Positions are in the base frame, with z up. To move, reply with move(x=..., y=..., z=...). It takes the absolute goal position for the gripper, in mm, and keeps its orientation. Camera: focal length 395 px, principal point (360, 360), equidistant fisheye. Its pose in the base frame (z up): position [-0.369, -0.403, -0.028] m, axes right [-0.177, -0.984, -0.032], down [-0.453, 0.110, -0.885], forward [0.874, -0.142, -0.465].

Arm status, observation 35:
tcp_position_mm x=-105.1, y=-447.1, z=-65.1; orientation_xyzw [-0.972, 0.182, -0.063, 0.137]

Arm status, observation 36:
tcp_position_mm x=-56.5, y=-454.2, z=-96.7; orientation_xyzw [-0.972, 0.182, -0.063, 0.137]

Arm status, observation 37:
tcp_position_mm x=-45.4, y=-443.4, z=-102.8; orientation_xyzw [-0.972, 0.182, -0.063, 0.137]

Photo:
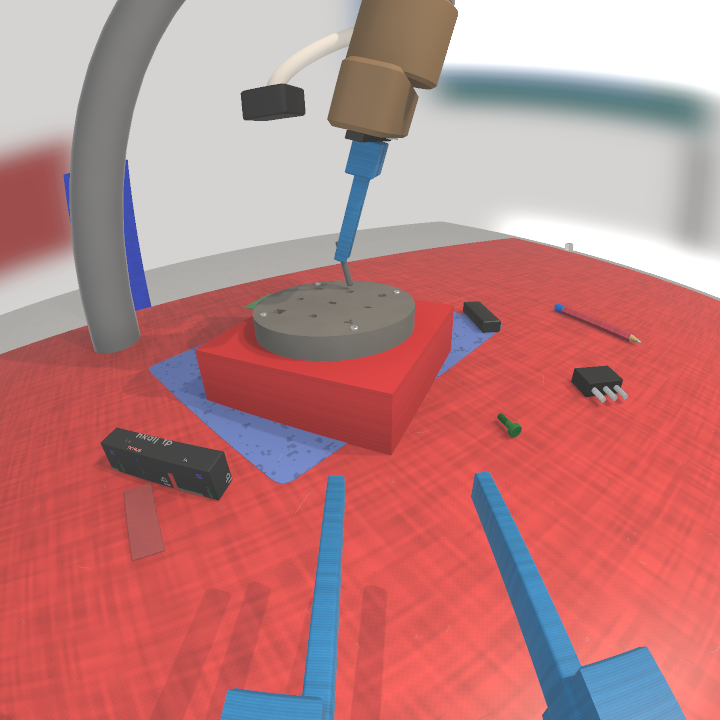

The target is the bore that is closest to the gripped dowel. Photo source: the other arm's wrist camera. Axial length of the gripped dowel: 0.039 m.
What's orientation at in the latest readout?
[-0.972, 0.182, -0.063, 0.137]

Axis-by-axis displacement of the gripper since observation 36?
x=11.1, y=10.8, z=-6.1

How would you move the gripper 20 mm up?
move(x=-45.4, y=-443.4, z=-82.8)
